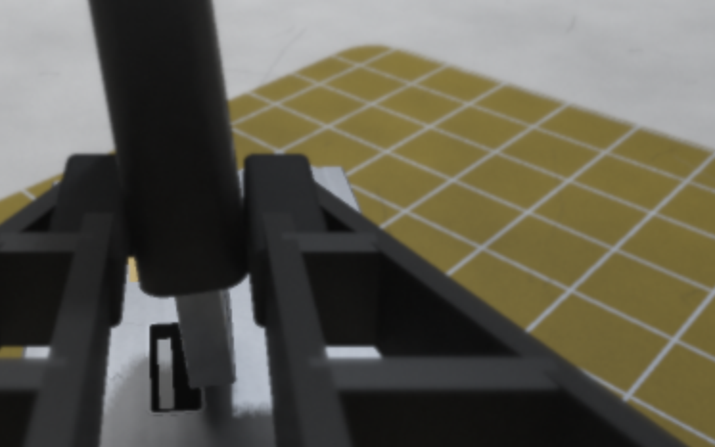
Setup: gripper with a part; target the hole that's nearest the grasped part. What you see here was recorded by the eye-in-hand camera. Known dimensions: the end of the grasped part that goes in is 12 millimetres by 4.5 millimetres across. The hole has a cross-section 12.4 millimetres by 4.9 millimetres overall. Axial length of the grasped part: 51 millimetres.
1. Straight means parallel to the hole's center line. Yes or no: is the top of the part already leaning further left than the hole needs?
yes

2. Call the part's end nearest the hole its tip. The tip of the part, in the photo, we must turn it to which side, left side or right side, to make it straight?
left

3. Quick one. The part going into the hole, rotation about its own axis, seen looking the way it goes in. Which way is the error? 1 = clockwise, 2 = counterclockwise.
1

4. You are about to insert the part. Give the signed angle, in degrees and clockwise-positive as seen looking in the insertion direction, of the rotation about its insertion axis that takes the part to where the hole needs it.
-3.0°

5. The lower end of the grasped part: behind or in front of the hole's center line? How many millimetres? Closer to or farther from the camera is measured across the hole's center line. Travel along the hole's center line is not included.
Behind, 0.2 mm

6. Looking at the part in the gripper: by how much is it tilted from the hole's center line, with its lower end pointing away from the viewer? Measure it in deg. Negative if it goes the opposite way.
0.1

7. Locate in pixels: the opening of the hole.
[174, 364]

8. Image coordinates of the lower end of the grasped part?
[211, 343]

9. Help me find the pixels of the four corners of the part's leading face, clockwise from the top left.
[189, 306], [231, 301], [236, 384], [189, 390]

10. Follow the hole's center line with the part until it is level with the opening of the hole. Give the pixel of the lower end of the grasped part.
[212, 361]
